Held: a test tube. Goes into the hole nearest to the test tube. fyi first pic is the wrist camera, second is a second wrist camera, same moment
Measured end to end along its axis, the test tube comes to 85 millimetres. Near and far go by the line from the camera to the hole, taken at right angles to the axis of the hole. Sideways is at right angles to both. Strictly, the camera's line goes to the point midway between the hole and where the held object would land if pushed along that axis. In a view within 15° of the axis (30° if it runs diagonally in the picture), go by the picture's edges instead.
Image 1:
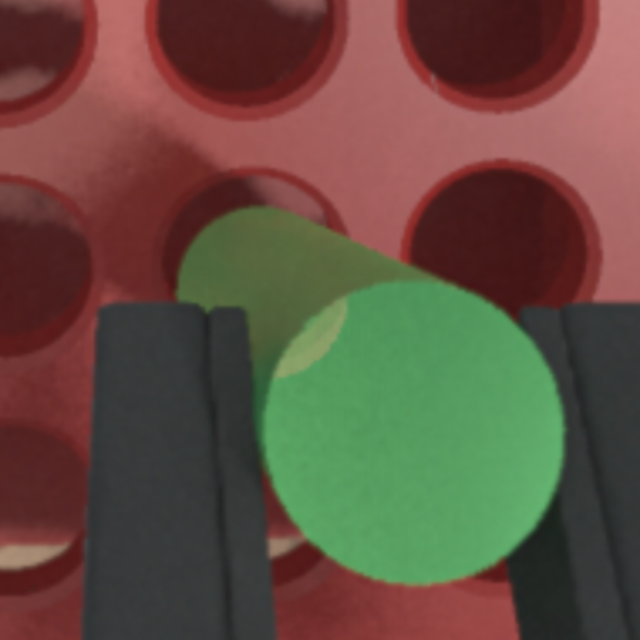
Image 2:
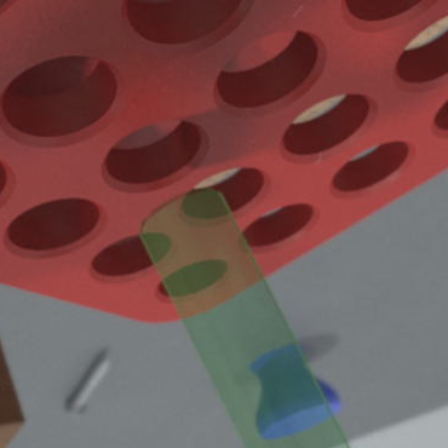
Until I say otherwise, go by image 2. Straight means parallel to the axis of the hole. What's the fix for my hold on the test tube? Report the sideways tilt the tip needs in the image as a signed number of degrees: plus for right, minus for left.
6°
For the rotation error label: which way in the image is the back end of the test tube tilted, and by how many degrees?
Right, 6°
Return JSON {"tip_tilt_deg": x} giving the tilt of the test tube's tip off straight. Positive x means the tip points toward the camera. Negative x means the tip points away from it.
{"tip_tilt_deg": 9}
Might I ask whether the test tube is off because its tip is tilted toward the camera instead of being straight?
Yes
